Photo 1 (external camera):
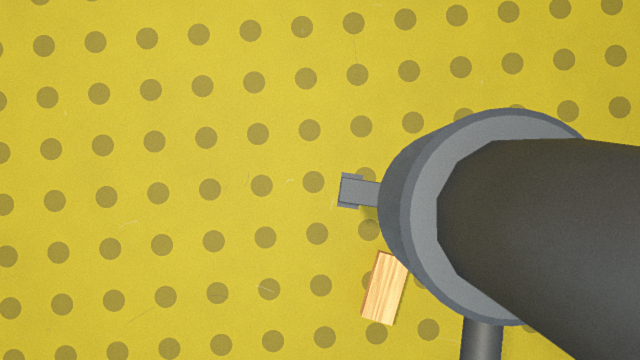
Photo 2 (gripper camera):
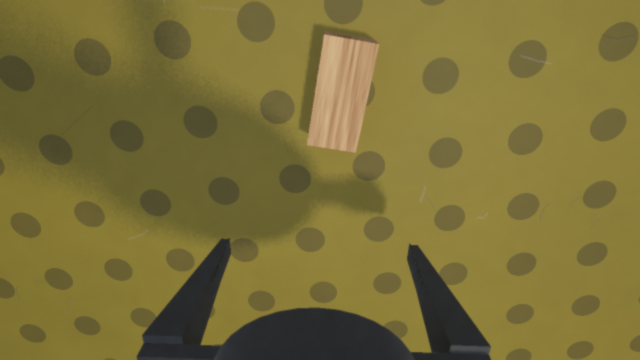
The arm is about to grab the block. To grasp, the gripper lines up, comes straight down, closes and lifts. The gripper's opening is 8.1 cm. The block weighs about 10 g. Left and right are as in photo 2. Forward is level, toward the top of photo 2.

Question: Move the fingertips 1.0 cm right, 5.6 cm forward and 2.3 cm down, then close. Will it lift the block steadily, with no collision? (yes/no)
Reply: yes

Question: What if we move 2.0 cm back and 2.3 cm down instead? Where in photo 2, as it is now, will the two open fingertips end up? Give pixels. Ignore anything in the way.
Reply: [243, 251] and [396, 256]

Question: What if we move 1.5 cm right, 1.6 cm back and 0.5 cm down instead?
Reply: [266, 267] and [433, 273]

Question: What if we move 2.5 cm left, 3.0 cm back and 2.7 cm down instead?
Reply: [202, 261] and [348, 265]
